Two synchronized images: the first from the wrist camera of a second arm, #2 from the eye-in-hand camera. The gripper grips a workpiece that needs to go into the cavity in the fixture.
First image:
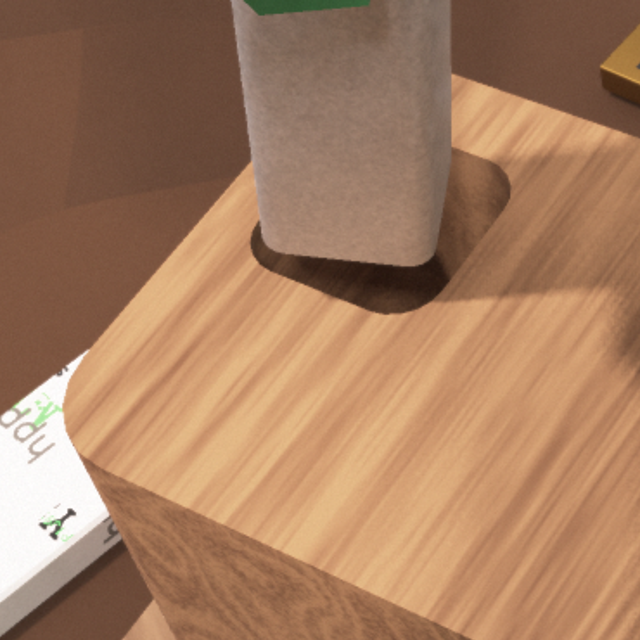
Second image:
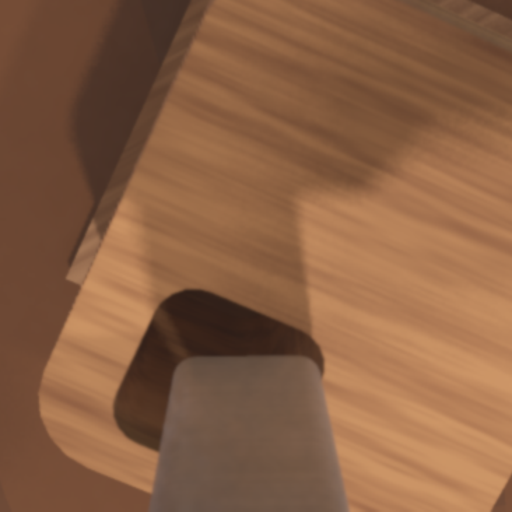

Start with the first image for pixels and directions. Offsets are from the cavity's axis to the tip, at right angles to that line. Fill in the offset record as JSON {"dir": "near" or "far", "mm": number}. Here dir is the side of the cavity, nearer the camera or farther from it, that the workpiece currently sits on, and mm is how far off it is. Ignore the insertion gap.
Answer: {"dir": "near", "mm": 3.5}
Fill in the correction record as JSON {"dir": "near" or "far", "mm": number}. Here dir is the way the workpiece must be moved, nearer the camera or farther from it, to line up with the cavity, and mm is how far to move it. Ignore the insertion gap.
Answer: {"dir": "far", "mm": 3.5}
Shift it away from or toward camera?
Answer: Away
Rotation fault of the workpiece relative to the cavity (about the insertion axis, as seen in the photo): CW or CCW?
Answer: CCW
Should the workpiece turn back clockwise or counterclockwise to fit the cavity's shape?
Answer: clockwise
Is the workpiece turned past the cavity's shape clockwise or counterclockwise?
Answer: counterclockwise
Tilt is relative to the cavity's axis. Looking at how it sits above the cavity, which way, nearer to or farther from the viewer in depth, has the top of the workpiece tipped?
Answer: Toward the viewer
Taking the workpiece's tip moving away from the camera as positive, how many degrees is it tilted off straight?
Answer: 4°
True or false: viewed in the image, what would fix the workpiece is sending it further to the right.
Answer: True
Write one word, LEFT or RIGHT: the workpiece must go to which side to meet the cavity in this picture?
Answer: RIGHT
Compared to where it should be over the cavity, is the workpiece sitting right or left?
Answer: left
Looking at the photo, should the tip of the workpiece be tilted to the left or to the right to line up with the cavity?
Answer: To the right.
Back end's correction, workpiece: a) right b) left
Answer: b
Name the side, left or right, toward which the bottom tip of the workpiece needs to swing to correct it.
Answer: right
